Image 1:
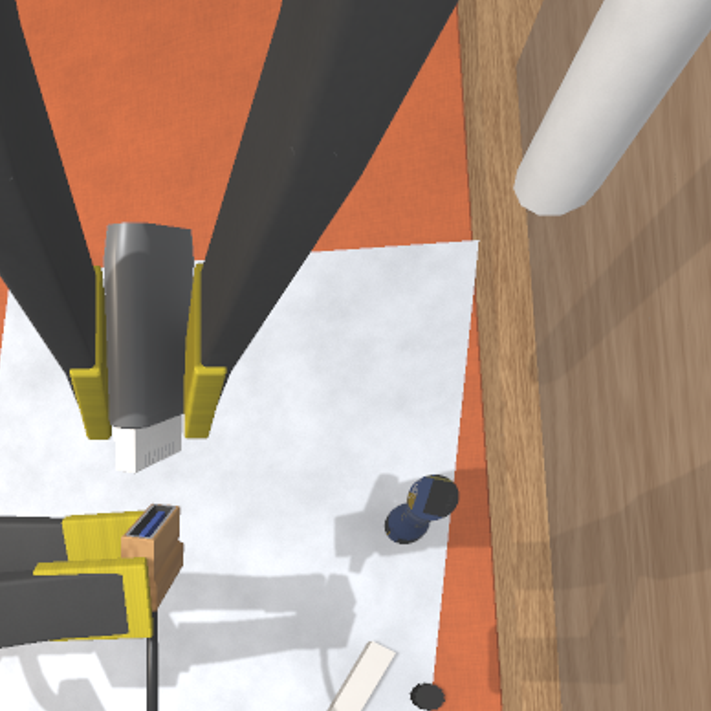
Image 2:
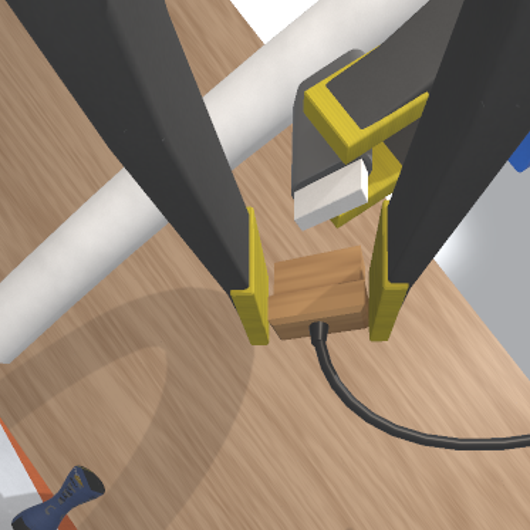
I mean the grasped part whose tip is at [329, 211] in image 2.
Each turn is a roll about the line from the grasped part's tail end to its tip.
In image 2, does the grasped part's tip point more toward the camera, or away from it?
toward
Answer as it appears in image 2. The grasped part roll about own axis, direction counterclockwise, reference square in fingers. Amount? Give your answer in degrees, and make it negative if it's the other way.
31
